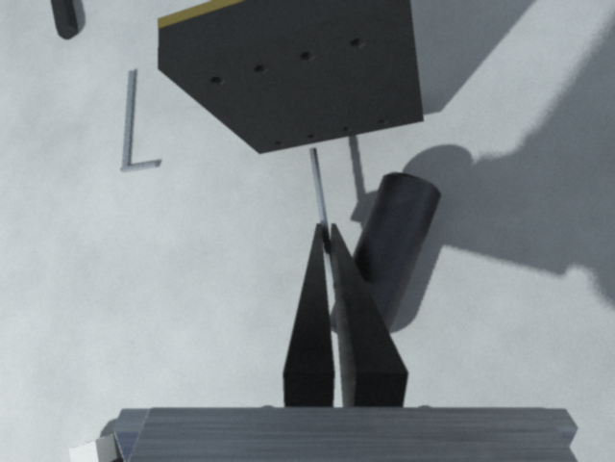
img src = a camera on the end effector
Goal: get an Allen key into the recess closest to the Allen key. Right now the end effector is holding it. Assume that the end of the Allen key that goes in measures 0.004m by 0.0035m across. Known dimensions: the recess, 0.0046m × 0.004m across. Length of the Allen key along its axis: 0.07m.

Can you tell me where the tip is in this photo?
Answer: (312, 149)
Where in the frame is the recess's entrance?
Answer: (312, 136)
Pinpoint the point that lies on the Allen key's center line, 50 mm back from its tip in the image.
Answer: (328, 251)
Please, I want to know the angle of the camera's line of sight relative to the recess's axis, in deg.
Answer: 65°
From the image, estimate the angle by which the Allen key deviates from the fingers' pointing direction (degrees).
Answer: 50°
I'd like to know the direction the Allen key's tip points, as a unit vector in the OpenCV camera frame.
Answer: [-0.14, -0.97, 0.21]
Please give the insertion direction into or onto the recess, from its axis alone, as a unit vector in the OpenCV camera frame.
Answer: [-0.07, -0.98, 0.21]
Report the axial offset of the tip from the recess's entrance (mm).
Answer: 7 mm
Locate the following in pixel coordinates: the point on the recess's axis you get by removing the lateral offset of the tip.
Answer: (313, 150)
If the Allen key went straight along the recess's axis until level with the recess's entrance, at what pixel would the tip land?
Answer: (311, 134)
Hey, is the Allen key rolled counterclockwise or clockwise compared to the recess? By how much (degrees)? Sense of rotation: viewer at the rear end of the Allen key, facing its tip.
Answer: Unclear from this view: probably between 55° clockwise and 1° counterclockwise. A closer look or another angle would help.
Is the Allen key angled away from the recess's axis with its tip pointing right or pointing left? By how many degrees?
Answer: Left, 4°
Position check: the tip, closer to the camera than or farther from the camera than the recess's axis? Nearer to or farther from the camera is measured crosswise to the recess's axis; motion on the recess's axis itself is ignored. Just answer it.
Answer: Closer
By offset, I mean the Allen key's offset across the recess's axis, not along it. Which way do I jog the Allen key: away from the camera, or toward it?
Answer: away
